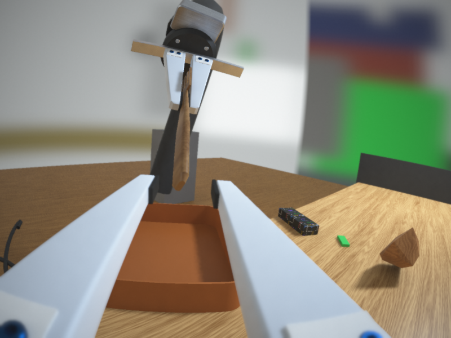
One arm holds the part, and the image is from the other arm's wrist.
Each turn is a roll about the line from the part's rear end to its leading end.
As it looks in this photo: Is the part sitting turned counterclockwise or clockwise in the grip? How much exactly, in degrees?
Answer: Clockwise, 10°
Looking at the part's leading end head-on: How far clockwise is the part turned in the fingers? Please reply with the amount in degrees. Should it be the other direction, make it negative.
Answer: +10
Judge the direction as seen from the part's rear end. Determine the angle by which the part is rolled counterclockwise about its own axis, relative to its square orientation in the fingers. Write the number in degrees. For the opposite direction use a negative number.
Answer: +10
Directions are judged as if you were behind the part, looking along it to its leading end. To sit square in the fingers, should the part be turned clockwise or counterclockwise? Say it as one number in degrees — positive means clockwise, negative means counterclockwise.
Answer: +10
